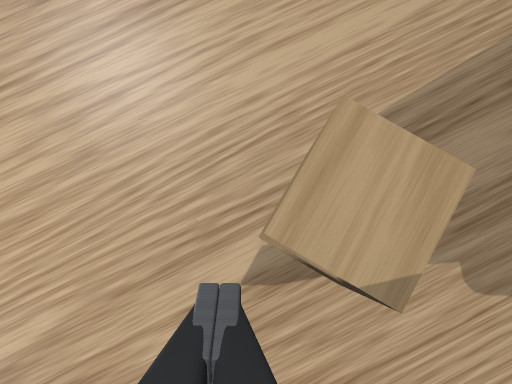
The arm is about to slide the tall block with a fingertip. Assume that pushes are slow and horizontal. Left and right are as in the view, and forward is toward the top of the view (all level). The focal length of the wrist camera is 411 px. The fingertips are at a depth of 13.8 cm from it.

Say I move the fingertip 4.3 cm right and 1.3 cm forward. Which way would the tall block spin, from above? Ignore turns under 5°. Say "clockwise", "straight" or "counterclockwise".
counterclockwise

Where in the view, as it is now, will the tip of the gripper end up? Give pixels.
[345, 256]

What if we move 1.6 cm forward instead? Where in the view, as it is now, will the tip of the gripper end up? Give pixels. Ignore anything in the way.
[220, 248]

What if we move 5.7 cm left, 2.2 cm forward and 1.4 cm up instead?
[31, 230]

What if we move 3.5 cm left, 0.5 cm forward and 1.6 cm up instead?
[99, 285]
